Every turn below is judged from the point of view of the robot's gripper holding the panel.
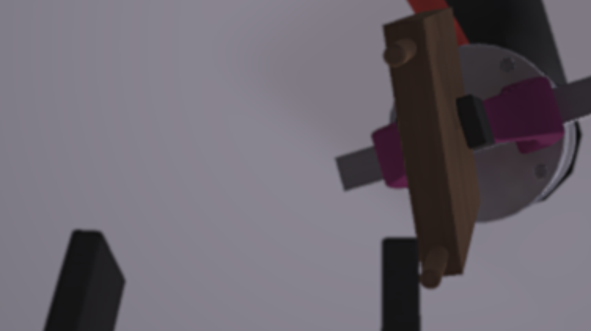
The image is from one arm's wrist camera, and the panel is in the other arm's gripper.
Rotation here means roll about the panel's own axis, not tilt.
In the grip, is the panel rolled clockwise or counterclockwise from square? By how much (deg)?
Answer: 10 degrees counterclockwise
